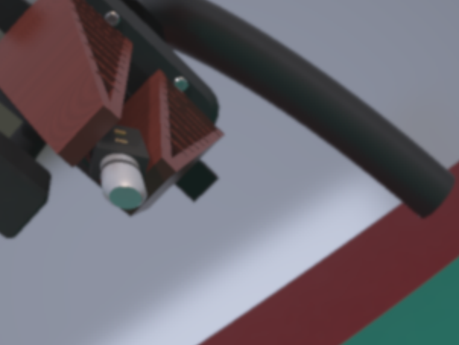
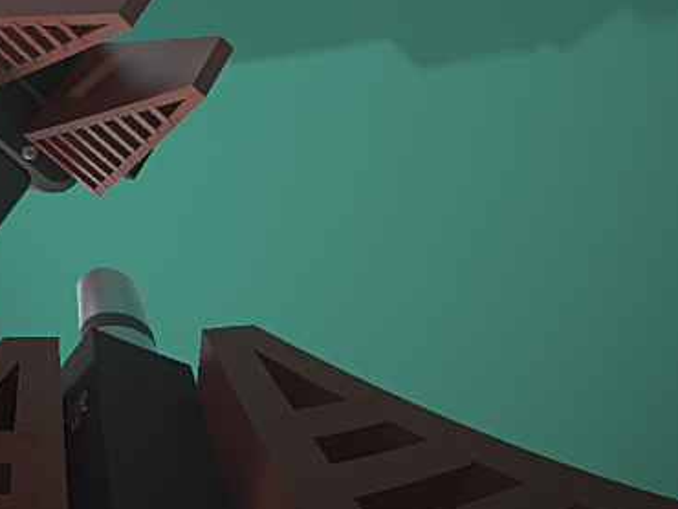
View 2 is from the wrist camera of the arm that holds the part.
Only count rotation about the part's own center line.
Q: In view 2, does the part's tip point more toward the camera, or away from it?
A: away
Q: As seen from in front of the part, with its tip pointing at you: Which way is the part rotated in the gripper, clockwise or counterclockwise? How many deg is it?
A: 30° counterclockwise
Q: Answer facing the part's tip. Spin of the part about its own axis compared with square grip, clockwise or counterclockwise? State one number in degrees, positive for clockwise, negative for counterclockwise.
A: -30
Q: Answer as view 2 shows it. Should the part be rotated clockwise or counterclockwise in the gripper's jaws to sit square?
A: counterclockwise
